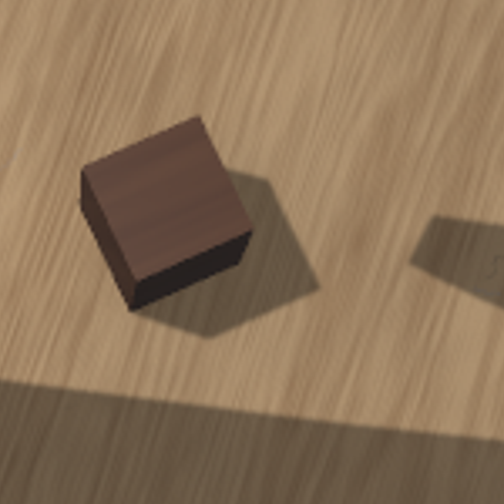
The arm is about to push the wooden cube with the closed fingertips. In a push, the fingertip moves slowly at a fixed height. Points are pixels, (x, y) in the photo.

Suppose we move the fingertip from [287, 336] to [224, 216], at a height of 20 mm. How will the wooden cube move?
It slides, and turns counterclockwise by about 35° (seen from above).
